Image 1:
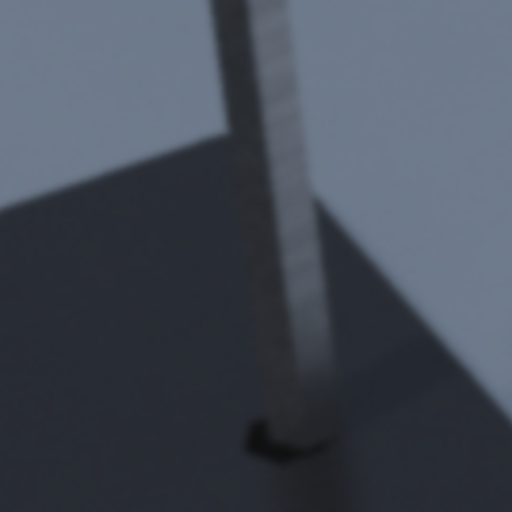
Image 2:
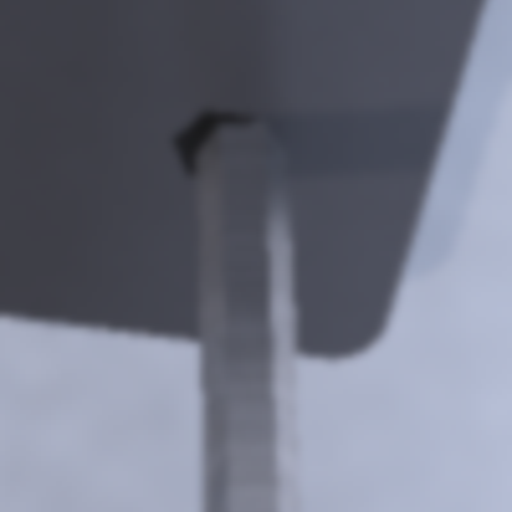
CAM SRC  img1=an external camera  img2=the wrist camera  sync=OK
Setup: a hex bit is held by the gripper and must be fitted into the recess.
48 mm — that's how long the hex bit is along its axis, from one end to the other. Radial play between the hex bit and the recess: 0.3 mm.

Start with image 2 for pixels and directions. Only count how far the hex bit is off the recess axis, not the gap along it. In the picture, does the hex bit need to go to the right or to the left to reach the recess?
It needs to go to the left.
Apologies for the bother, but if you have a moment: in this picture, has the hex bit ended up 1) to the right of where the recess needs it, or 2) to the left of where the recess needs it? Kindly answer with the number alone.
1
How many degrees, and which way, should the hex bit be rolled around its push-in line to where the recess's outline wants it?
10° clockwise.
